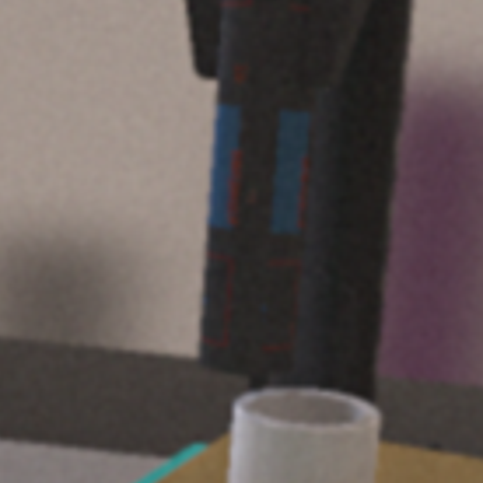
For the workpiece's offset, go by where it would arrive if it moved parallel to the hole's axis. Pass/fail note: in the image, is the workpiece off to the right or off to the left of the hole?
Off to the left
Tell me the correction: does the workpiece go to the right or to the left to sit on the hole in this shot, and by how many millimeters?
To the right, 14.5 millimeters
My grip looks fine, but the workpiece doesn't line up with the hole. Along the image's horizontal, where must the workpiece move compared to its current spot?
To the right of it.
